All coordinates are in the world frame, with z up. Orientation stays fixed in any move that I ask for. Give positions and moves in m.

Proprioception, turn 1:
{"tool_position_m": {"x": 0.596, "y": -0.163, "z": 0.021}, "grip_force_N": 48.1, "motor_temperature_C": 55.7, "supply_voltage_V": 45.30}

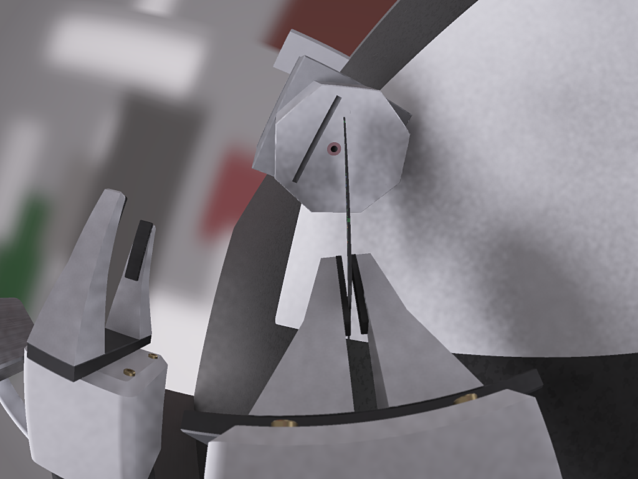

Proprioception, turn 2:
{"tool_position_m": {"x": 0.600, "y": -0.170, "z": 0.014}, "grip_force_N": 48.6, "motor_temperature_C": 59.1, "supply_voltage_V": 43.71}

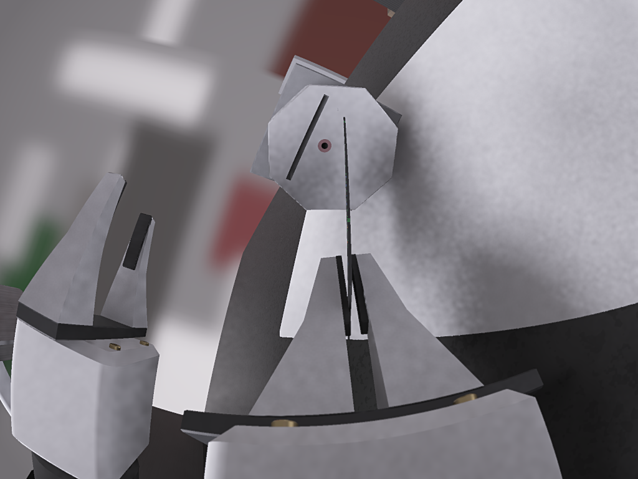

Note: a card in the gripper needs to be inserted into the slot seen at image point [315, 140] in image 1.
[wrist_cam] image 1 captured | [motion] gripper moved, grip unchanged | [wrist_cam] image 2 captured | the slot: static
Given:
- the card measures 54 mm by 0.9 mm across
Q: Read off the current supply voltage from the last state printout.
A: 43.71 V
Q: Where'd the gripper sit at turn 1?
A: {"x": 0.596, "y": -0.163, "z": 0.021}
